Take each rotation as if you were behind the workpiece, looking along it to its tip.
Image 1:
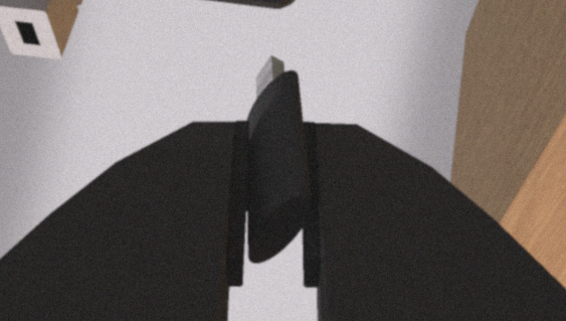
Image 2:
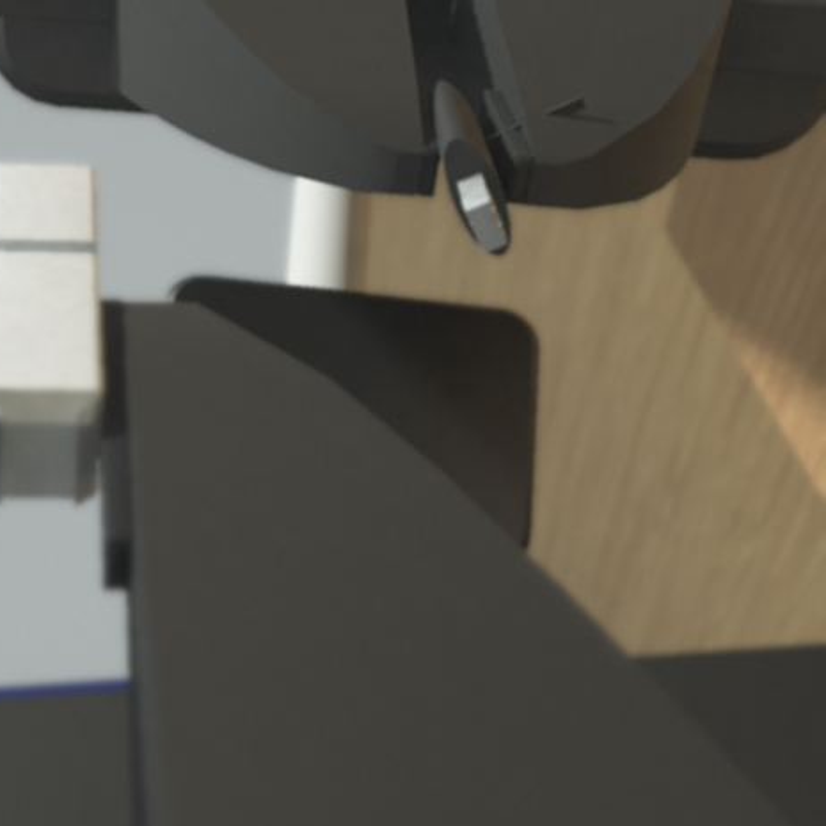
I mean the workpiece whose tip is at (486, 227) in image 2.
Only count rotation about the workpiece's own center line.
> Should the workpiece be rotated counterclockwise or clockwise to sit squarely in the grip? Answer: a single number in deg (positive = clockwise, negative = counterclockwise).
-31
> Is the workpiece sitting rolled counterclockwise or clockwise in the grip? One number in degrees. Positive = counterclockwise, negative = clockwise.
-31
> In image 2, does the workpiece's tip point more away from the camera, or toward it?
Toward
